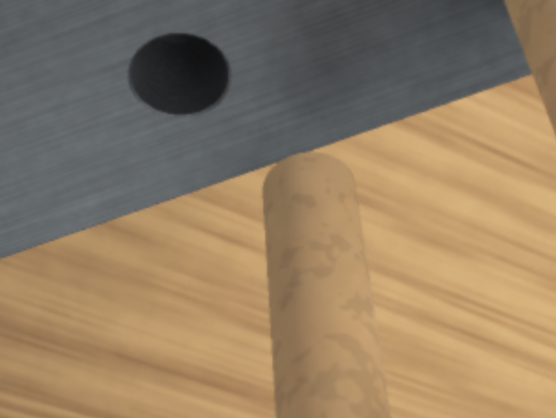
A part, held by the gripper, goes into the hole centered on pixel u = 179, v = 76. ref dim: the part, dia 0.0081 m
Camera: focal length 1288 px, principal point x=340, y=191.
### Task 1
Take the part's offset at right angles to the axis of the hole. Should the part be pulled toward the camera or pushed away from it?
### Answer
pulled
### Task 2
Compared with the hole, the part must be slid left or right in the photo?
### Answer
Left
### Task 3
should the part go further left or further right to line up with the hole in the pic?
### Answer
further left
